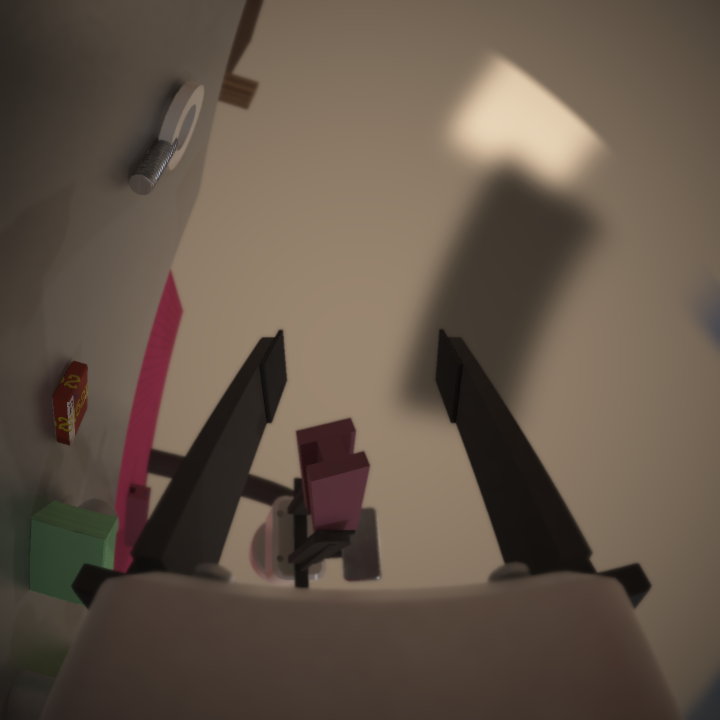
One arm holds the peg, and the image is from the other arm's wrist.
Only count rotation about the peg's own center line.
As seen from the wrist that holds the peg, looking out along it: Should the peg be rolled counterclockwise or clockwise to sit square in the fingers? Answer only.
Counterclockwise
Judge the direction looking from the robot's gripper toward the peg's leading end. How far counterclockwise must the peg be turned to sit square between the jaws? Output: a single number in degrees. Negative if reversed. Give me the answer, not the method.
15
